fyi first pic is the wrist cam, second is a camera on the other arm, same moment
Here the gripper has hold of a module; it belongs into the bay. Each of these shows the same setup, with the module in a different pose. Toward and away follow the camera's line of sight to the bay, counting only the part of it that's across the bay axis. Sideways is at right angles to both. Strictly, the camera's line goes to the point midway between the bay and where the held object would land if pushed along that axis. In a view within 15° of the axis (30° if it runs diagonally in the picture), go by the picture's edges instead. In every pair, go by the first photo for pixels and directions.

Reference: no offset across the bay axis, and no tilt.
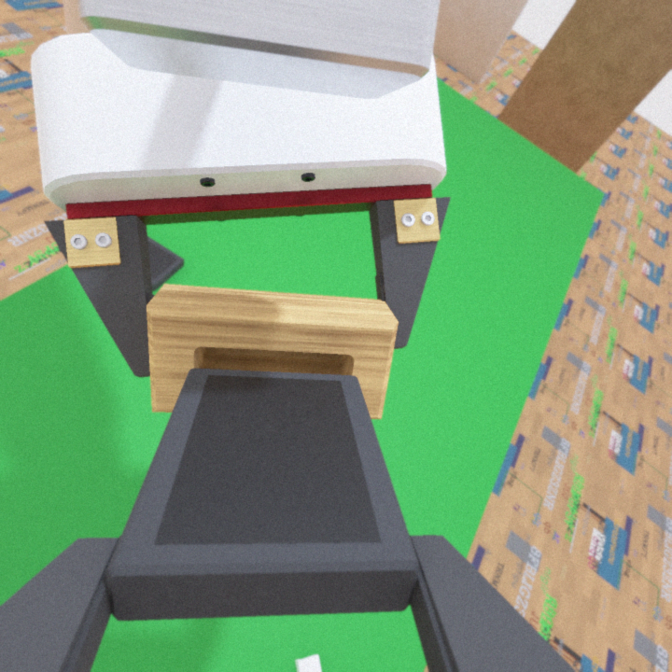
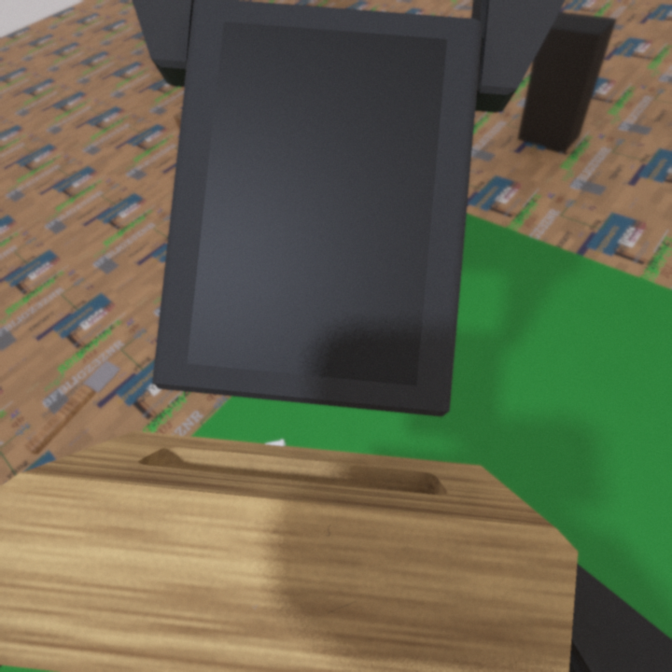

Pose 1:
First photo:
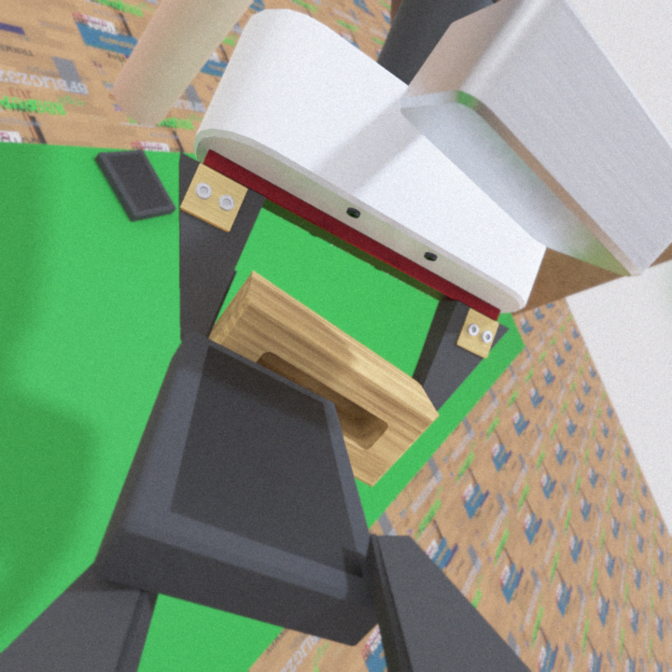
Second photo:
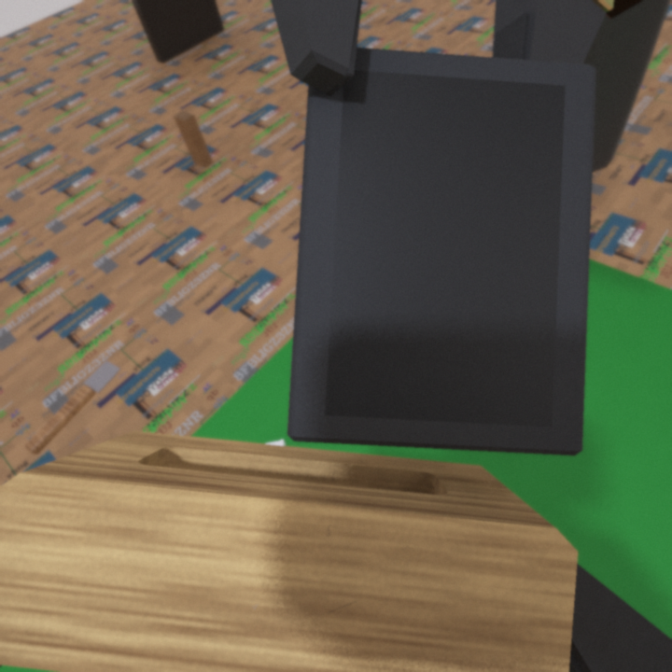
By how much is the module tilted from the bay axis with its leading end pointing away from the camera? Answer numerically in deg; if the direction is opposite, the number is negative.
-1.4

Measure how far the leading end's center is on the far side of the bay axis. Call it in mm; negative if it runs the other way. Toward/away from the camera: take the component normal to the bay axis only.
-14.2

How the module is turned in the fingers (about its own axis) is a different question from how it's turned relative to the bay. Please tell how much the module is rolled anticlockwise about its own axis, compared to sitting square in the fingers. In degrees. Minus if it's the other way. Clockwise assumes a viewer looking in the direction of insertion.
-28.7

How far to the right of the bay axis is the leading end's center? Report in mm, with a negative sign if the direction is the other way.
-20.0

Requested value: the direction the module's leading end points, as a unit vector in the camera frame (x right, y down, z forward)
[-0.16, -0.42, 0.89]

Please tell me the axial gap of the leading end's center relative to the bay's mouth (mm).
7.0 mm

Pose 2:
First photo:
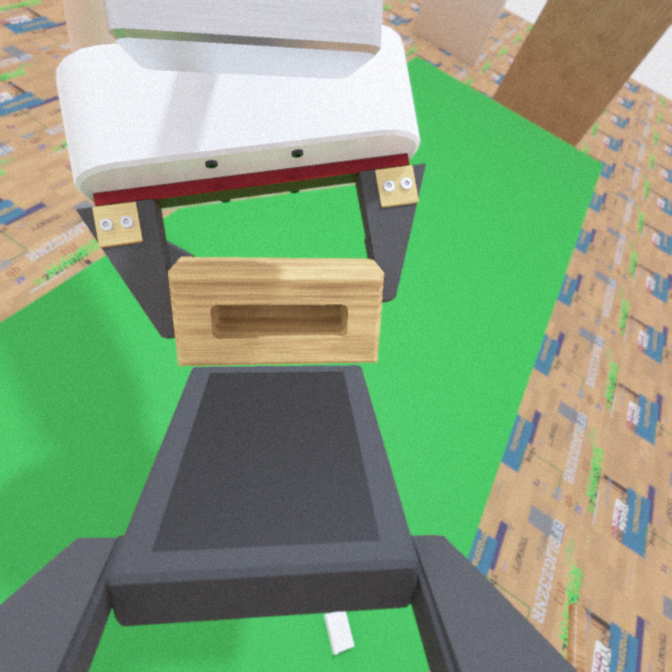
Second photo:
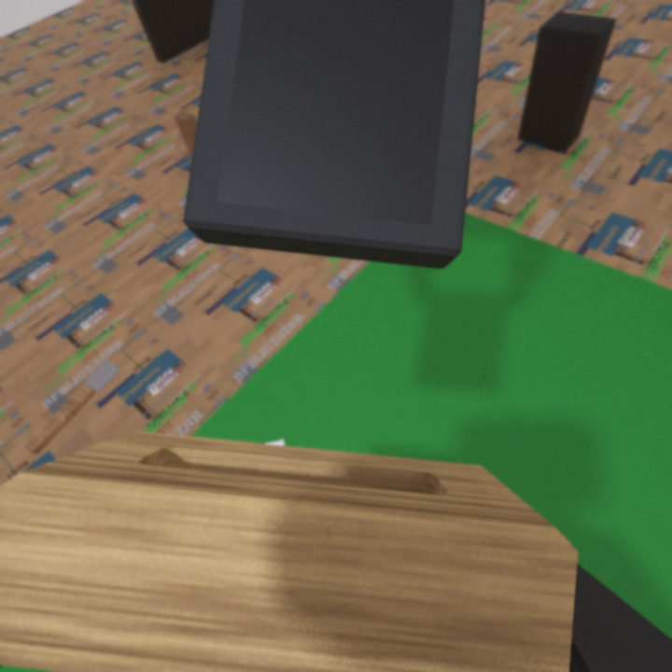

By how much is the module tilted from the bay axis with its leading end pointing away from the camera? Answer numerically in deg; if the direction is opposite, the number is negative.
-2.2

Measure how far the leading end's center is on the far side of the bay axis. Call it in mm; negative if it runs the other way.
4.1

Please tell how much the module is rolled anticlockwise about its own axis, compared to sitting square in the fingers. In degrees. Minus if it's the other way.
4.4

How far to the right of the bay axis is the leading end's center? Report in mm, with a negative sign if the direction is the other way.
-0.6

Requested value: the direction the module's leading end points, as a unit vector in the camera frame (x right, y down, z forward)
[-0.09, -0.43, 0.90]

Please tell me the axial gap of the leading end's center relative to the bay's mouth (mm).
42.3 mm

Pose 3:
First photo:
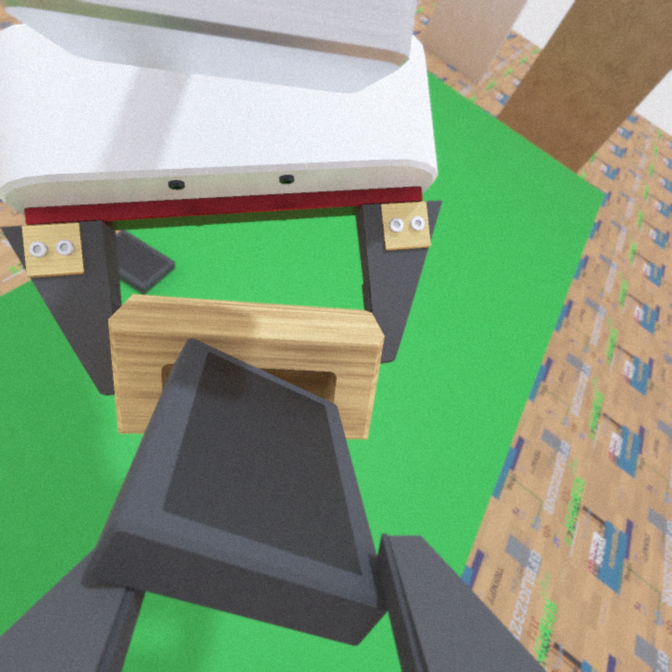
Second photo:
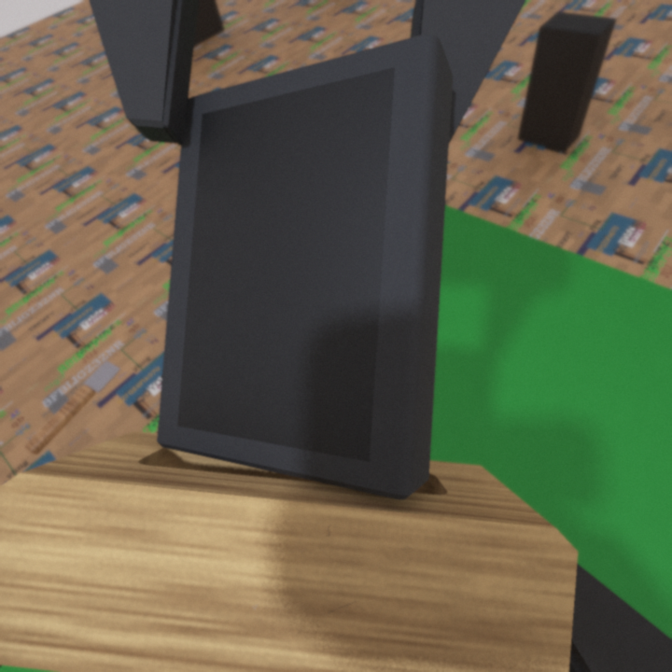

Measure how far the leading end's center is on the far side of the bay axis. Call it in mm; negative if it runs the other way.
-0.8

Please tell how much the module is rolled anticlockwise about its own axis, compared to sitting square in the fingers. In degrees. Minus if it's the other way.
-25.6

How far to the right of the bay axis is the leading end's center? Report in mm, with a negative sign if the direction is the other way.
2.6

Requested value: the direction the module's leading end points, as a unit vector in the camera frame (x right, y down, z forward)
[-0.14, -0.39, 0.91]

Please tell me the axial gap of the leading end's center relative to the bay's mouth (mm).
0.8 mm

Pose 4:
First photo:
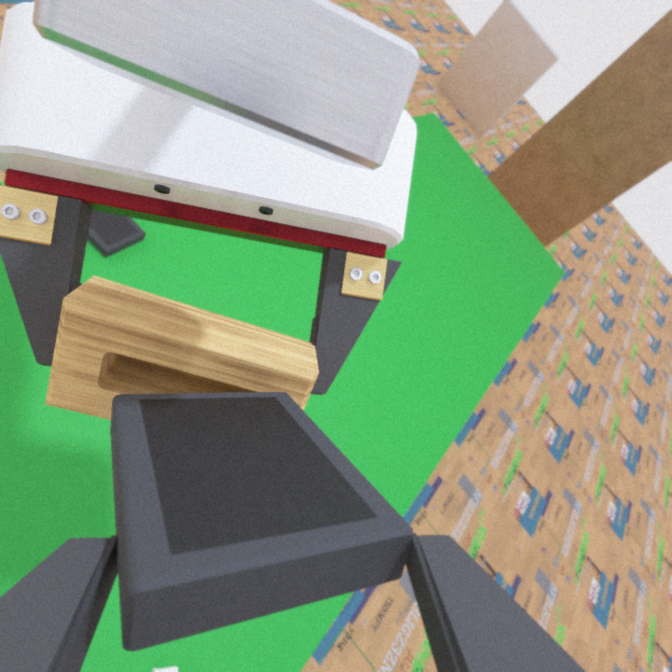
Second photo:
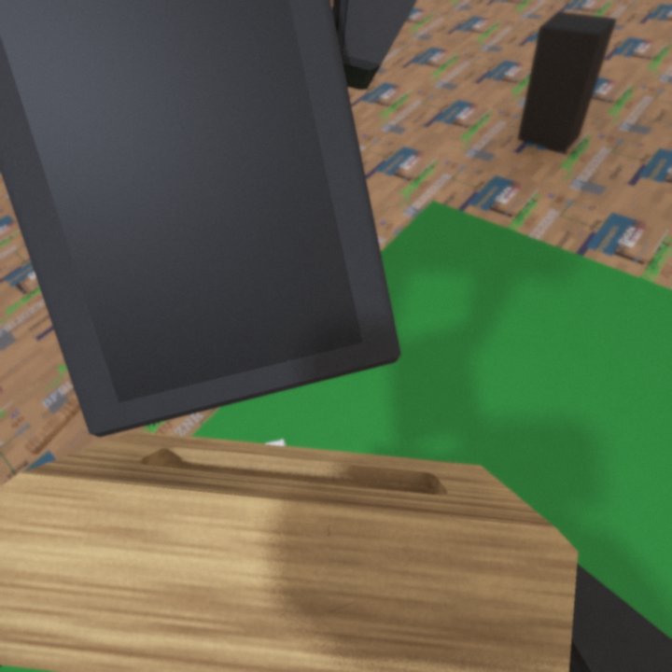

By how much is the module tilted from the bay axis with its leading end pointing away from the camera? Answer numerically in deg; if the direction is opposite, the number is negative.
13.1

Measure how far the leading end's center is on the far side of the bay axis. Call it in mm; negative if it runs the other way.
-4.4

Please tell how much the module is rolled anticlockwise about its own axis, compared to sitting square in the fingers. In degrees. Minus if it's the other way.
-5.4

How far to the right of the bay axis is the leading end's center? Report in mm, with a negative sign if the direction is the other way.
8.3

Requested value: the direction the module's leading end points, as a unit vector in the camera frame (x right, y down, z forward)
[-0.46, -0.28, 0.84]

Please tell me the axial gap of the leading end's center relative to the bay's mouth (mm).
14.1 mm

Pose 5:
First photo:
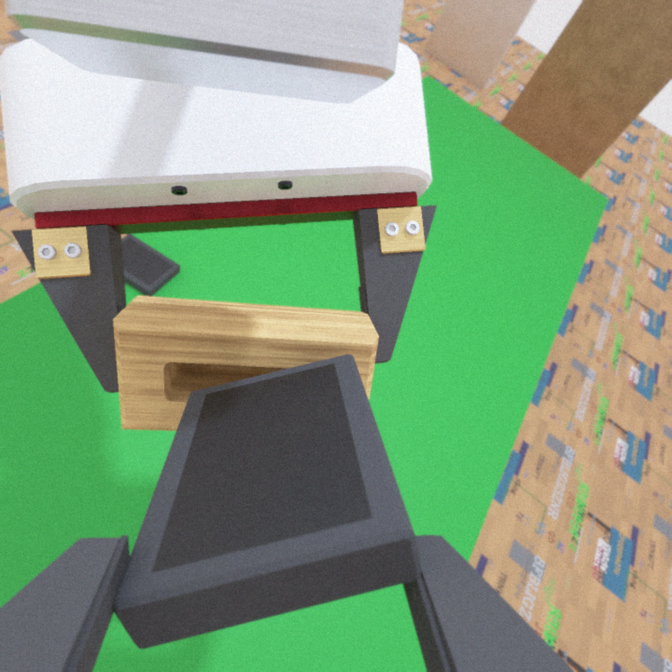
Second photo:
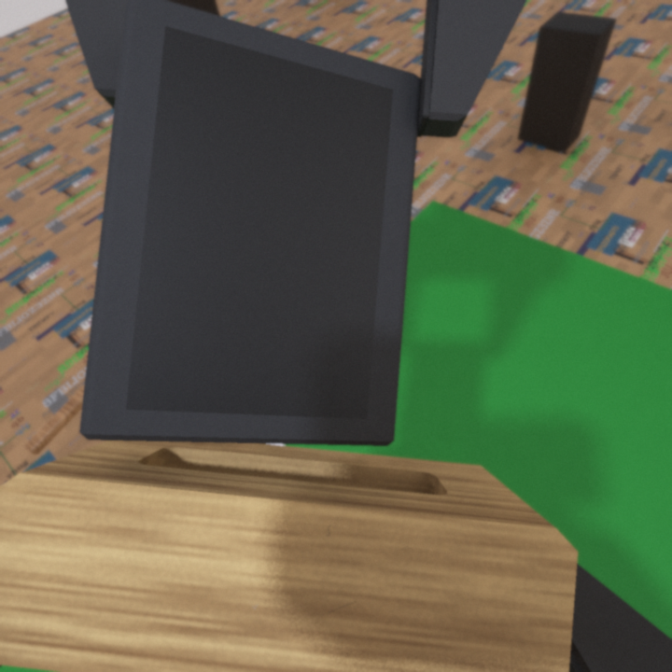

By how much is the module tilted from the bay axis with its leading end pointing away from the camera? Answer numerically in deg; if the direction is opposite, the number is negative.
-0.5

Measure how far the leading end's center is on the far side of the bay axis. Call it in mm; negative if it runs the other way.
-3.0

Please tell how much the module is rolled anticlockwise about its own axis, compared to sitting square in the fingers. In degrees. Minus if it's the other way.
18.3

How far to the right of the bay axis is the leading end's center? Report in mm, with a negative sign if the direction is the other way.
8.5

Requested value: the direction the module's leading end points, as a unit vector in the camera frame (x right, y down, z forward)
[-0.11, -0.39, 0.91]

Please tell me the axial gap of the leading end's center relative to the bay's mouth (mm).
5.5 mm
